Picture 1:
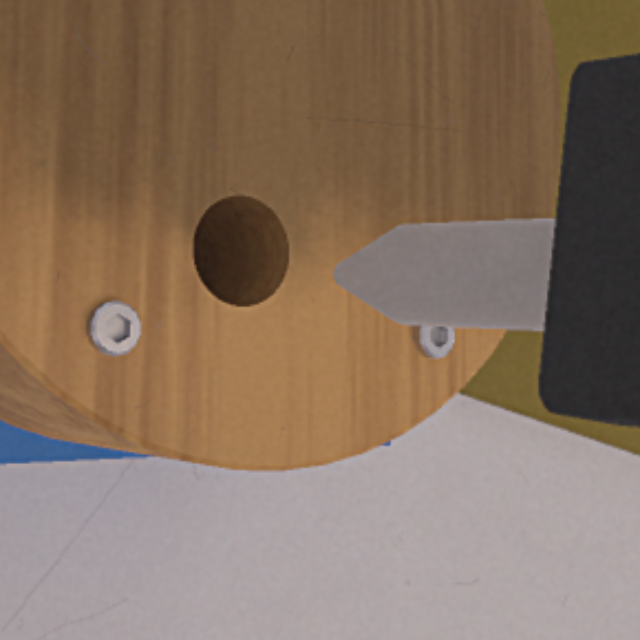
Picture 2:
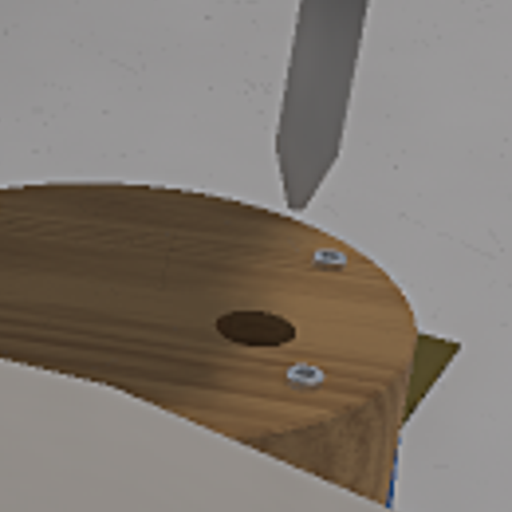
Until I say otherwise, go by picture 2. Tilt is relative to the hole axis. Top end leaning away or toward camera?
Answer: away
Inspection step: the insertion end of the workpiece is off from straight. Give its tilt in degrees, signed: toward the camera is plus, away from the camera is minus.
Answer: 11°
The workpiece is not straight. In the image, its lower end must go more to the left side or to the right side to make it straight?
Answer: right
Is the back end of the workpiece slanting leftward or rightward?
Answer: It slants rightward.
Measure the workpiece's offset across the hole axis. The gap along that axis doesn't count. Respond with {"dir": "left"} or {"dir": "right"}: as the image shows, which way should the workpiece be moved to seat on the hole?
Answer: {"dir": "left"}
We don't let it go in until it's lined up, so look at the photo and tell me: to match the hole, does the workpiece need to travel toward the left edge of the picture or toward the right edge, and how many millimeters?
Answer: Toward the left edge, 3 mm
